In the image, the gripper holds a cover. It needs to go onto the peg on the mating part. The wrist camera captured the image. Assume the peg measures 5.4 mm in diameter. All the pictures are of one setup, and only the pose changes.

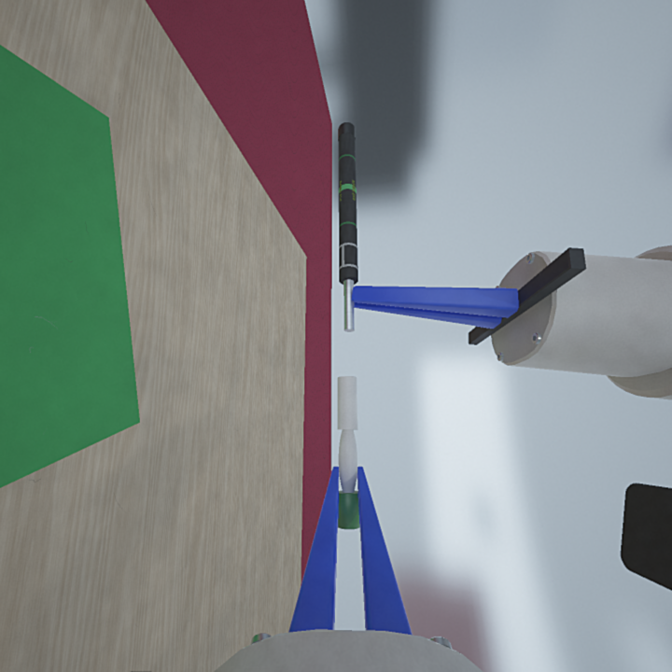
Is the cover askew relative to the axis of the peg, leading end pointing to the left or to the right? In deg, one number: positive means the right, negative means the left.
0
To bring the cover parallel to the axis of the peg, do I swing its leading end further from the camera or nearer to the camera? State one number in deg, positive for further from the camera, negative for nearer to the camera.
0
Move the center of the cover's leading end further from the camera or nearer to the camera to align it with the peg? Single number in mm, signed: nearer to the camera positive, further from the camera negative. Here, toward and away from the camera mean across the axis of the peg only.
2.8
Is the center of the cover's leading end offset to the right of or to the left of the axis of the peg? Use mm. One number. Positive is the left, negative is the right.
1.4
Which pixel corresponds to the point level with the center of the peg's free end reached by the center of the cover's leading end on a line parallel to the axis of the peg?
(346, 332)

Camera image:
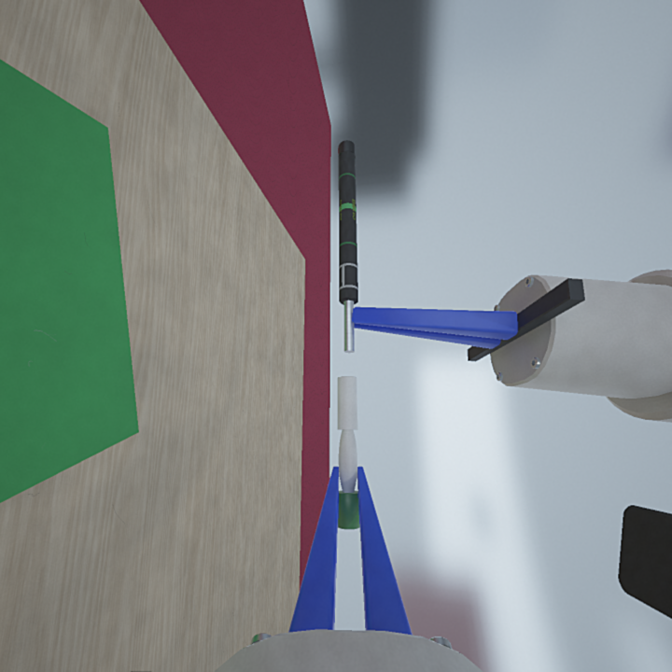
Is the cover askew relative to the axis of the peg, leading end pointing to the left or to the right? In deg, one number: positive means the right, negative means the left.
0
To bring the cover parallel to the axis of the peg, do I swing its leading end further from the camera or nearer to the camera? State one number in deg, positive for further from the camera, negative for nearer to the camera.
0
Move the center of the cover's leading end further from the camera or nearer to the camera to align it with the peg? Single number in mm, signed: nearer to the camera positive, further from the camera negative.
-0.9
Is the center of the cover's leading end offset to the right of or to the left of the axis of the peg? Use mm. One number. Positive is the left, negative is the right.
1.4
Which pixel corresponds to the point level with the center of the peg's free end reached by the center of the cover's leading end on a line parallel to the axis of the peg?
(346, 351)

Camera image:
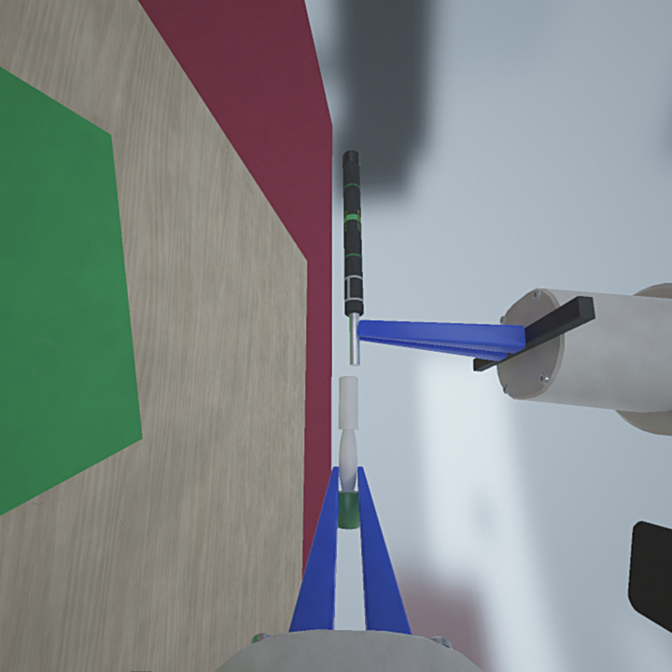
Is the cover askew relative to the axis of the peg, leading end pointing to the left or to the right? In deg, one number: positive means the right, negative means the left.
1
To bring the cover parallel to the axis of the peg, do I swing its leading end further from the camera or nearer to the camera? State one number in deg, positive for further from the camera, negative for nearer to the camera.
-2
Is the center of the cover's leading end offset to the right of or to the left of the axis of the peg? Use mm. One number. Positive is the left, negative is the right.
3.3
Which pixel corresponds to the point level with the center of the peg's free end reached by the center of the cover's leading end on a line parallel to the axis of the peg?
(348, 364)

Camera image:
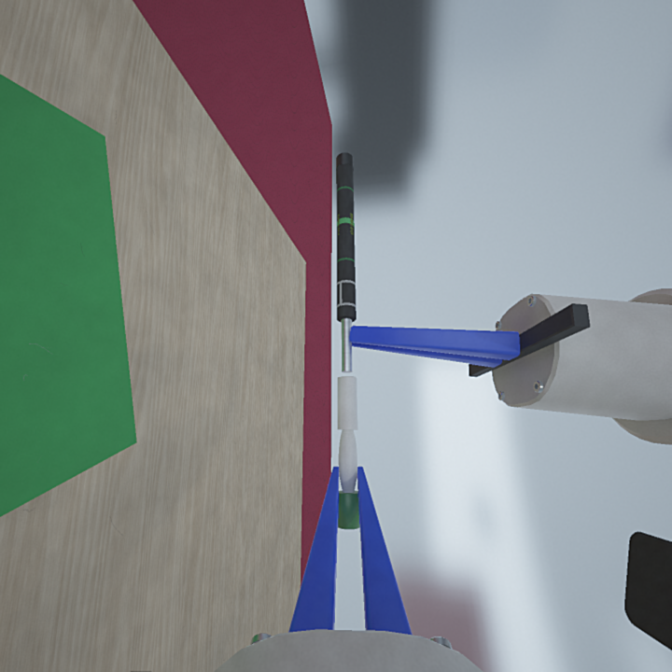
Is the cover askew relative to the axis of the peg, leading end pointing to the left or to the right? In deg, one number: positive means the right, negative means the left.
0
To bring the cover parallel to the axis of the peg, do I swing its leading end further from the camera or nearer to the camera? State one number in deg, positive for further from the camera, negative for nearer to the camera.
0
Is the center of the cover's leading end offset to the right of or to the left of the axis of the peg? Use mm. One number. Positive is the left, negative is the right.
0.0
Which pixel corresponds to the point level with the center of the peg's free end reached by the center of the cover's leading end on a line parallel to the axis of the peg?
(347, 371)
